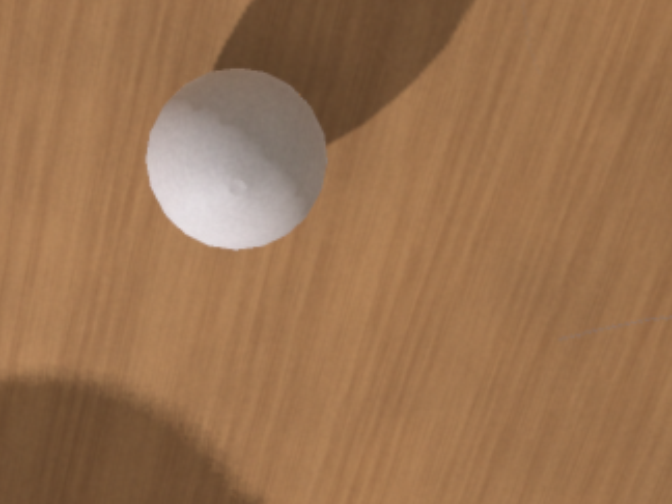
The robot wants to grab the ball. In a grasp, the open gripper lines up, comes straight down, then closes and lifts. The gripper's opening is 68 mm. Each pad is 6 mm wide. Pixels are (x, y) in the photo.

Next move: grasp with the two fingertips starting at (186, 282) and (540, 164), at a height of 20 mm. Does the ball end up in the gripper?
No.
